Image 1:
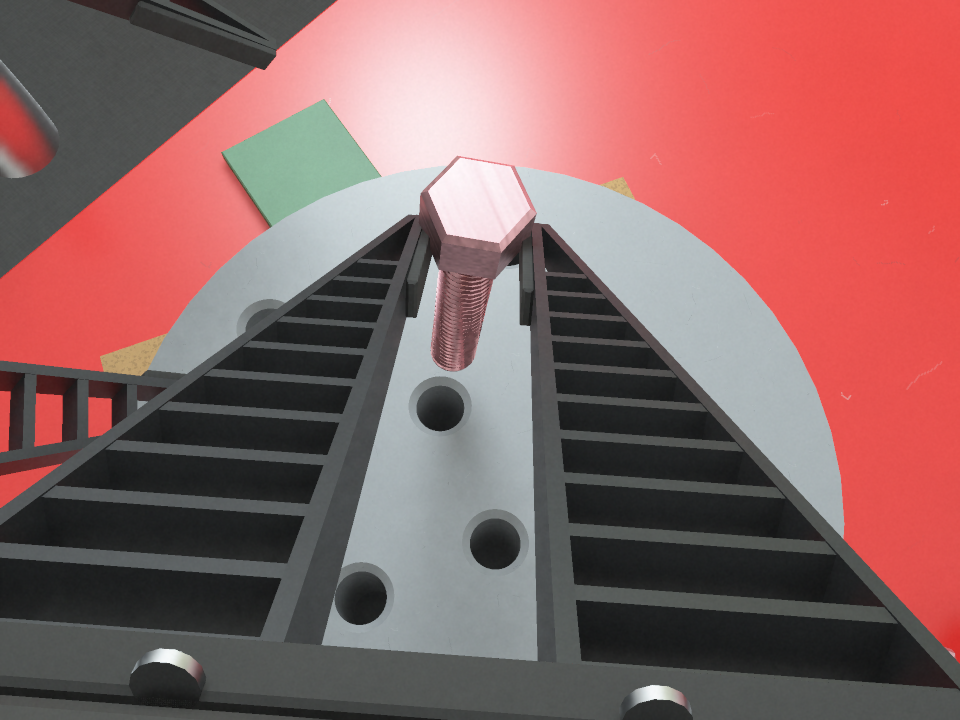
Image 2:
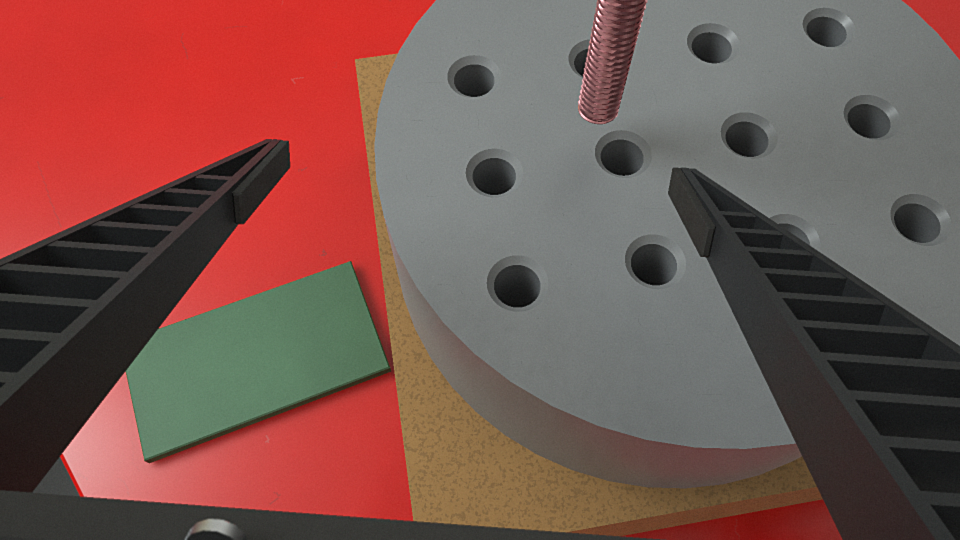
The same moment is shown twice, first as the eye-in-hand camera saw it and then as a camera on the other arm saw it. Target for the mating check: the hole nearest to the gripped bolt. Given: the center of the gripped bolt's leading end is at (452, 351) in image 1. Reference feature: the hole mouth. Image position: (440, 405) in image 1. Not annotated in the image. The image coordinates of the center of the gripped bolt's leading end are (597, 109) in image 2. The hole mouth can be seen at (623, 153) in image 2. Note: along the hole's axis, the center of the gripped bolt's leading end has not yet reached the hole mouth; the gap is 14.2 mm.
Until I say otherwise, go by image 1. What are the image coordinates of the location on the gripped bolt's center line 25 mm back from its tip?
(459, 311)
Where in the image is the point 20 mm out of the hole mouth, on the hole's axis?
(438, 380)
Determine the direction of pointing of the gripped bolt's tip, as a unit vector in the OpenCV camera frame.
[-0.09, 0.37, 0.93]
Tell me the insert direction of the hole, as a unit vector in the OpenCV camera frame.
[-0.02, 0.37, 0.93]
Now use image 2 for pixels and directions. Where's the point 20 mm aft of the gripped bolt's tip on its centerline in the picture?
(609, 58)
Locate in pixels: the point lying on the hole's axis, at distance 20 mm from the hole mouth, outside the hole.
(635, 112)
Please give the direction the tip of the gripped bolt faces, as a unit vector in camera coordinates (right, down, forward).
[-0.01, 0.49, 0.87]
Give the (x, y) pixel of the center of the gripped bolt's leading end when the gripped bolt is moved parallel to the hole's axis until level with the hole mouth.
(591, 138)
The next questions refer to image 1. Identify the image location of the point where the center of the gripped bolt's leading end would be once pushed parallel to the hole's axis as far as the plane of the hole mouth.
(453, 370)
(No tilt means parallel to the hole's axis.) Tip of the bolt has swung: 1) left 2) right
1
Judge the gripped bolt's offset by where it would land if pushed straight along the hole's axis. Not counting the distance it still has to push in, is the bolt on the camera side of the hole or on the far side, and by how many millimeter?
On the far side, 10.0 mm.
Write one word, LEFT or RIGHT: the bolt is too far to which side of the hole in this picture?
RIGHT
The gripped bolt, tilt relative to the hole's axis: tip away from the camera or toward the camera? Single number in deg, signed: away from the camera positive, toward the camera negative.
0
